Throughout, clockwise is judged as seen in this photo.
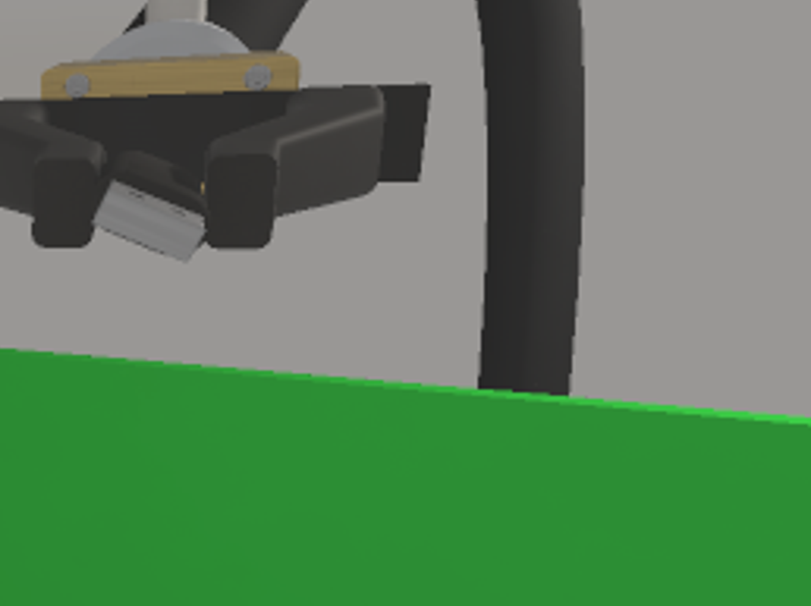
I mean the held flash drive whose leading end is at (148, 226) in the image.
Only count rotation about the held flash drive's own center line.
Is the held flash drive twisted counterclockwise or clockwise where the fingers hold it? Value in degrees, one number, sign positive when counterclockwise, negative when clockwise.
-24
